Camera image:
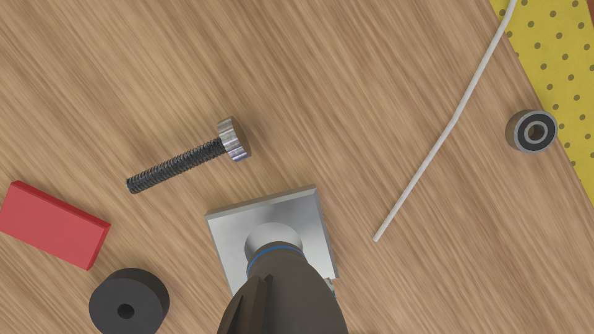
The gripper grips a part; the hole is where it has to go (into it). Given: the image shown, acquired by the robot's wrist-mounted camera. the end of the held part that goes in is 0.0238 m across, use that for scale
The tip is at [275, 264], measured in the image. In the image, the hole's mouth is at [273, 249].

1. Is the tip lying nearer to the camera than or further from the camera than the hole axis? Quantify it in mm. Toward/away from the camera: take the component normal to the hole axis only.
Nearer, 4.9 mm
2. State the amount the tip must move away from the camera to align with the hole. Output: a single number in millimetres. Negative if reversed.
4.9
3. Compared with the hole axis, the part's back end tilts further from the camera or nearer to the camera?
Further
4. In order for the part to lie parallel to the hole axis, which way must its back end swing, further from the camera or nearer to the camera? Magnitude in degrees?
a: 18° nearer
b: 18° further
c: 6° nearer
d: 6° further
c
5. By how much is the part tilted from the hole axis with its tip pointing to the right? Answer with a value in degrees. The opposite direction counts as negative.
-14
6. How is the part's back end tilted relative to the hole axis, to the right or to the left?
Right
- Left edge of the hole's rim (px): [244, 246]
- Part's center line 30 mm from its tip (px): [292, 320]
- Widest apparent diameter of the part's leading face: 54 px
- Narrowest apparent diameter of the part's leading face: 44 px
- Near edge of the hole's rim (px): [277, 222]
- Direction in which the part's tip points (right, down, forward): [-0.23, -0.35, 0.91]
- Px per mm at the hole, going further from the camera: 2.0
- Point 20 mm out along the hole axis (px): [270, 272]
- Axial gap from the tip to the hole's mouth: 22.3 mm
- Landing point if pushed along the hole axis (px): [278, 240]
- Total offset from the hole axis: 5.2 mm
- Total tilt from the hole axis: 15°
